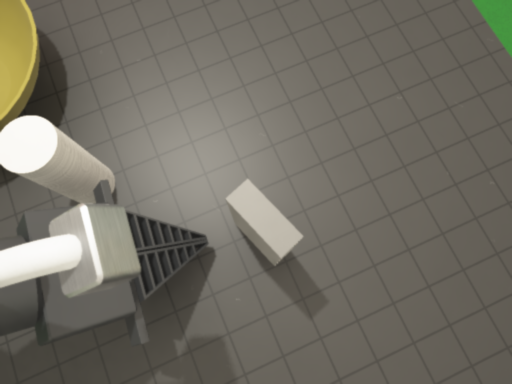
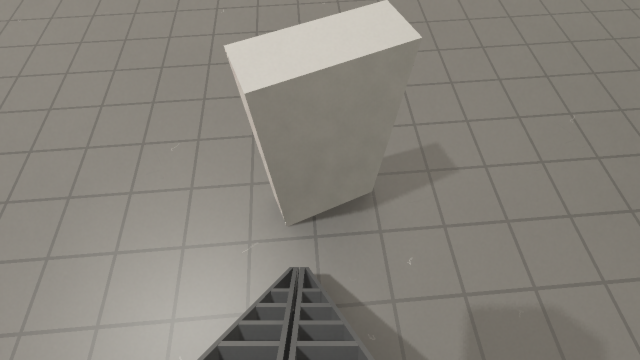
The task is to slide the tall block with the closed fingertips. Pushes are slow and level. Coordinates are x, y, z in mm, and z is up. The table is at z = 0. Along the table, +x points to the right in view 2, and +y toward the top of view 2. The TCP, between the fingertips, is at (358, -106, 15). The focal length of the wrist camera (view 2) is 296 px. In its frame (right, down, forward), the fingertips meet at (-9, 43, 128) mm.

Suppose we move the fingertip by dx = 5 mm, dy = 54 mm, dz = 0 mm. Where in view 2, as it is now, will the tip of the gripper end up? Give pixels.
(312, 172)

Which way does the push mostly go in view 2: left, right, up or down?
up

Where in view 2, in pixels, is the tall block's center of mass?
(323, 143)

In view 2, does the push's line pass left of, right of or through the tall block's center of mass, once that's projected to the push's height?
Left of it

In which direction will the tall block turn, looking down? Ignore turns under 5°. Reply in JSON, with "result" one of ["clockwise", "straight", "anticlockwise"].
{"result": "clockwise"}

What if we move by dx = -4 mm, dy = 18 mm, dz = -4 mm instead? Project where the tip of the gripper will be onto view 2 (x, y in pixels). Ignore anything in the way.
(293, 242)

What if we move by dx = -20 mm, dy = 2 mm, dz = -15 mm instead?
(261, 282)

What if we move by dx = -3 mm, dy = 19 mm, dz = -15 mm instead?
(296, 246)
